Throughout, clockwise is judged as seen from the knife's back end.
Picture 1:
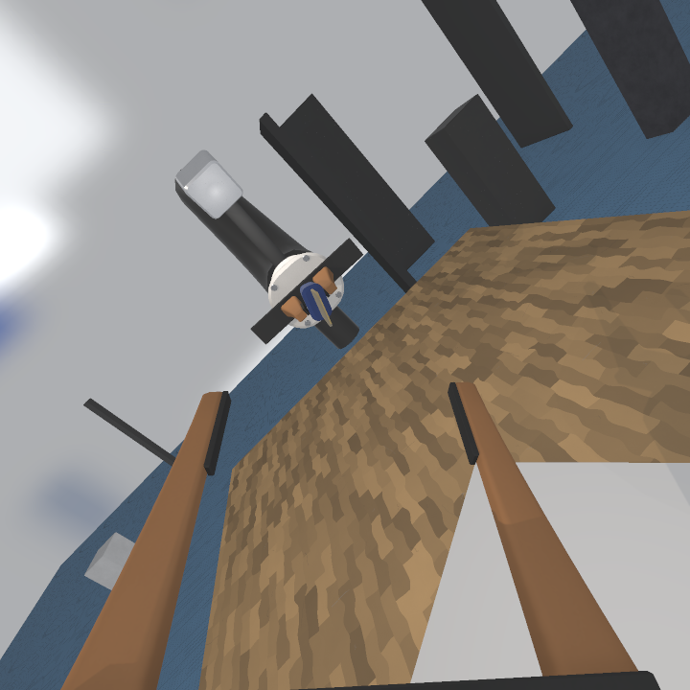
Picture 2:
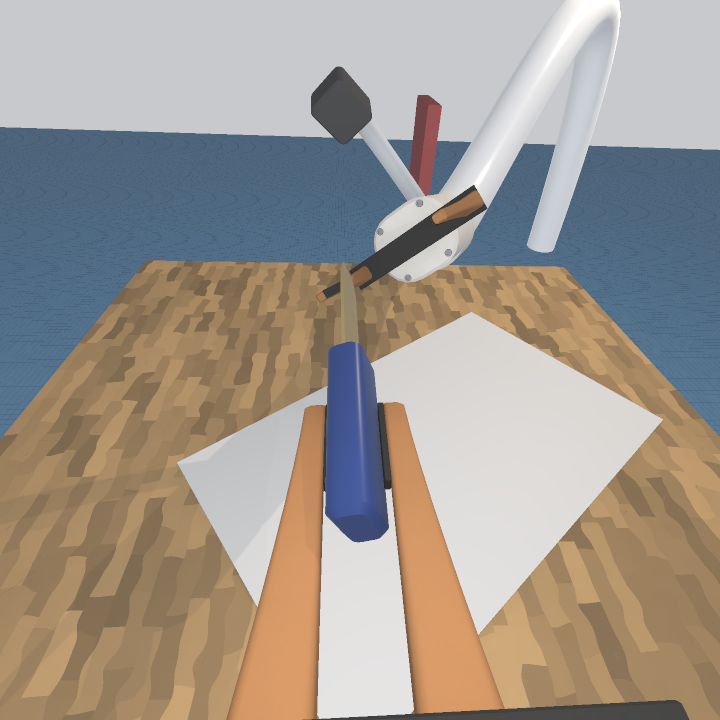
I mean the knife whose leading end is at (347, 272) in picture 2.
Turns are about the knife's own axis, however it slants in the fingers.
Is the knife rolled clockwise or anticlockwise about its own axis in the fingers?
anticlockwise
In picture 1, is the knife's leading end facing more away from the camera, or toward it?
toward
